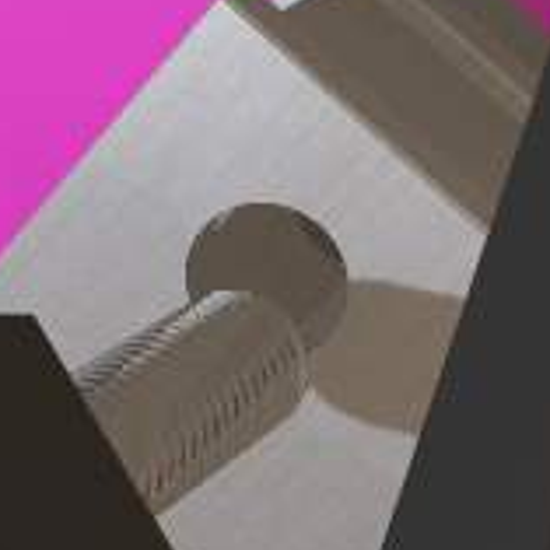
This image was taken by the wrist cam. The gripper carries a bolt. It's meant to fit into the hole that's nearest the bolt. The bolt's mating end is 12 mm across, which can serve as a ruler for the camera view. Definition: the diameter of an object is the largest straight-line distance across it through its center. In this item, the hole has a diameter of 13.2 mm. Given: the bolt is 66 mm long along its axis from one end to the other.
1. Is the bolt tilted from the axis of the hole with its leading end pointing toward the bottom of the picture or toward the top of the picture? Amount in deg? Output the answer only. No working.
down, 6.3°
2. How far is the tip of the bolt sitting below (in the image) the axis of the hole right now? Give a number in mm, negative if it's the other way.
2.5
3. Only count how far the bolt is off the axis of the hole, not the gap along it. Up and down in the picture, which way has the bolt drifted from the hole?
Down
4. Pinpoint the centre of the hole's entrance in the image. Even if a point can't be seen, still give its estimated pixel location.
(265, 282)
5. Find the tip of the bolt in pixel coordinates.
(234, 363)
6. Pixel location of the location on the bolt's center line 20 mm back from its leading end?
(125, 435)
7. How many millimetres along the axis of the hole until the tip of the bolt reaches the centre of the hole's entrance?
9.9 mm
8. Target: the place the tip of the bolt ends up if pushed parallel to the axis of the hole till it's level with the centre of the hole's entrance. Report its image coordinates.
(285, 319)
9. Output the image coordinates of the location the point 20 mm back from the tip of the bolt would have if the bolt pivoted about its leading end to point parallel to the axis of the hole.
(118, 462)
